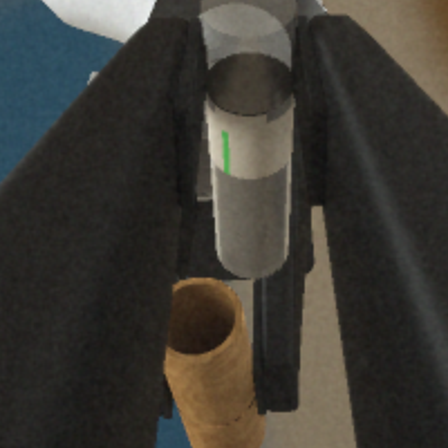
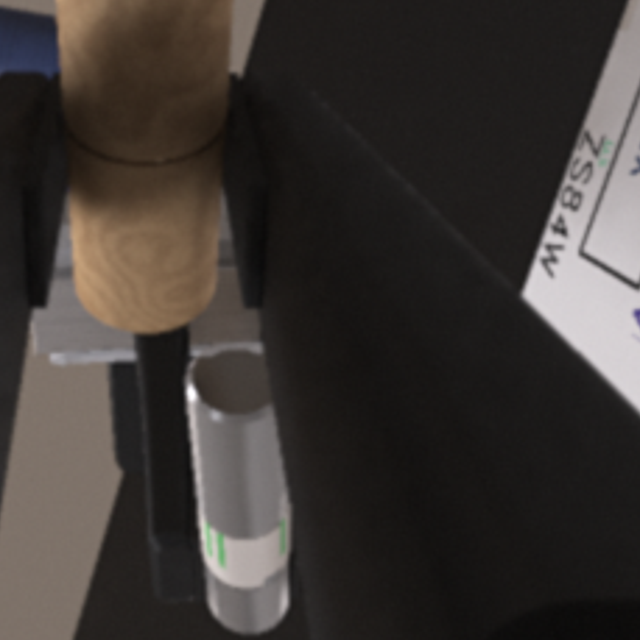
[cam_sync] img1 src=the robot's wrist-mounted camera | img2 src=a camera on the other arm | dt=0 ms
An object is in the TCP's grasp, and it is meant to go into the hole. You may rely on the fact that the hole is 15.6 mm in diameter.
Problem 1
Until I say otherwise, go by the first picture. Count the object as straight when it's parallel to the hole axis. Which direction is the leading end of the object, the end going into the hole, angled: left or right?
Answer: left

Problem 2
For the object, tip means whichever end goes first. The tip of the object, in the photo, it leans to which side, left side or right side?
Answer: left

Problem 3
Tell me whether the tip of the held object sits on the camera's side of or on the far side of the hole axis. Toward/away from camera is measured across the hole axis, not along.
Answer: Far side

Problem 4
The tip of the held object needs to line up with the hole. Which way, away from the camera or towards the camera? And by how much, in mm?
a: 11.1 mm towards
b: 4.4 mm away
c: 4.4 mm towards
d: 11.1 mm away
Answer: c

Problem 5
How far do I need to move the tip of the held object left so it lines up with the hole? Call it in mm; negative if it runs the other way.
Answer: 13.5

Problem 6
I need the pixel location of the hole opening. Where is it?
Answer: (196, 317)

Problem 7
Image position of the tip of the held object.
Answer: (252, 250)

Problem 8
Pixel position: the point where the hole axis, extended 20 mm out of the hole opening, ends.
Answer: (180, 260)

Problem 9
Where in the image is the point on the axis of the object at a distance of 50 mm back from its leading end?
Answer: (249, 57)

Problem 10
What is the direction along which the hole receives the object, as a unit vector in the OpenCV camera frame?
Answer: [0.12, 0.74, 0.67]

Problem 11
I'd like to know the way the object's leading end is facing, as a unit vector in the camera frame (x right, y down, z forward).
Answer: [0.03, 0.74, 0.67]

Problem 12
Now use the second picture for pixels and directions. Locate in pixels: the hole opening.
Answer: (145, 279)

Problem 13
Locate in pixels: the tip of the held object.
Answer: (236, 375)

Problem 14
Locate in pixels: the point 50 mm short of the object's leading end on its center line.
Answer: (246, 563)

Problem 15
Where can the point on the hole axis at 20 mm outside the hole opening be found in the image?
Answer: (145, 373)

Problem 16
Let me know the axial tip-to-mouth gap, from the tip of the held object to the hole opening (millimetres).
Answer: 11.3 mm

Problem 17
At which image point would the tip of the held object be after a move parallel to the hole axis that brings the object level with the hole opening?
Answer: (241, 320)

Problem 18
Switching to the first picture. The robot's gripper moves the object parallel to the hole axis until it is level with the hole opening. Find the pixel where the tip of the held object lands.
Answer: (257, 282)

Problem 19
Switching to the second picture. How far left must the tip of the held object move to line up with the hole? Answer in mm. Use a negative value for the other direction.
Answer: 12.8

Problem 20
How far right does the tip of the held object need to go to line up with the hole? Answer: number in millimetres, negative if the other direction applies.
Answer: -12.8

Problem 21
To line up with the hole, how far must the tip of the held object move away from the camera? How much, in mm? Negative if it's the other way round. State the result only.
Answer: 6.2

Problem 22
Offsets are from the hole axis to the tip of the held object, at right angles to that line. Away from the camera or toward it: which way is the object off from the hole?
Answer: toward
